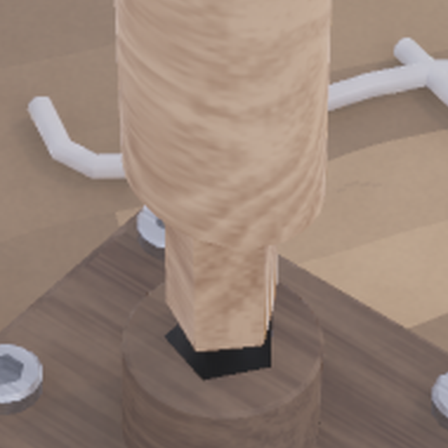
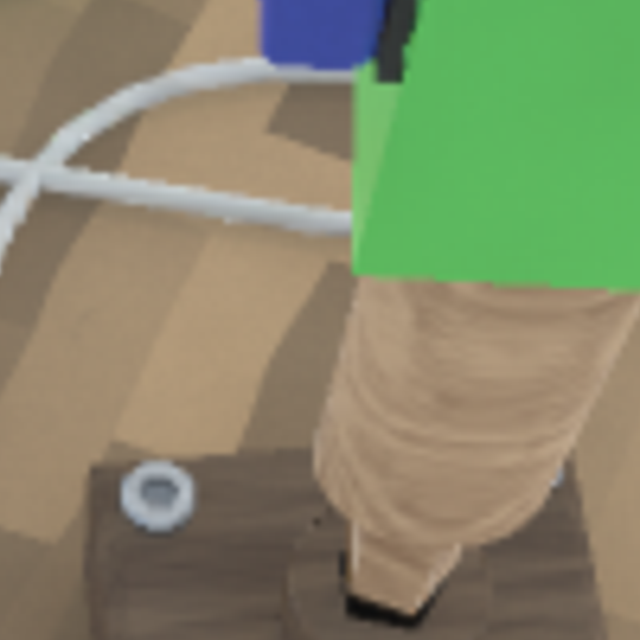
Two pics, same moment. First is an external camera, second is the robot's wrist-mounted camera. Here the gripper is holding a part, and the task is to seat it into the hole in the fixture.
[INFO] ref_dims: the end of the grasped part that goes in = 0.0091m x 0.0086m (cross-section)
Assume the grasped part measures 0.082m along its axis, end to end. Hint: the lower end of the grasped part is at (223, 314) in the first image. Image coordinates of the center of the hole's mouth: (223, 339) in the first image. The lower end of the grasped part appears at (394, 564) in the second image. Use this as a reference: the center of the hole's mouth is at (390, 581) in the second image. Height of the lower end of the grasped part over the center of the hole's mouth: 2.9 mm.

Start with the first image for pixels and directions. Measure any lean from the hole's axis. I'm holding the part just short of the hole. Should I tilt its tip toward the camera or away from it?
Toward the camera.

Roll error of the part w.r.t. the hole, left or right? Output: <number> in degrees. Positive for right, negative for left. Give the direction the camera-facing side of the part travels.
-9

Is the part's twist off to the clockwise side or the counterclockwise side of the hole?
clockwise

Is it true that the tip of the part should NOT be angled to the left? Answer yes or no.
no

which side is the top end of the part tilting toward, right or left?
left

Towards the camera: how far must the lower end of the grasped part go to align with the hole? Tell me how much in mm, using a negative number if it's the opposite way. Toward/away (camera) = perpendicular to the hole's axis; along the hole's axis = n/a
0.1
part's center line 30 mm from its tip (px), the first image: (222, 52)
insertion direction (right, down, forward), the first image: [-0.03, 0.64, 0.77]
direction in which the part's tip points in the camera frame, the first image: [0.00, 0.61, 0.79]
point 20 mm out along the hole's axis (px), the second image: (432, 452)
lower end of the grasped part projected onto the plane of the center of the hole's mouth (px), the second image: (389, 581)
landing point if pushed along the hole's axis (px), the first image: (222, 338)

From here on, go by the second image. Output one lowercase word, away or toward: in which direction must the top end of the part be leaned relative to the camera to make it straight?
away

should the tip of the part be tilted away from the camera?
no

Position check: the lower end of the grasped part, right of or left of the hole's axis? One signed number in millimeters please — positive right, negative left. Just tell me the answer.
-0.1
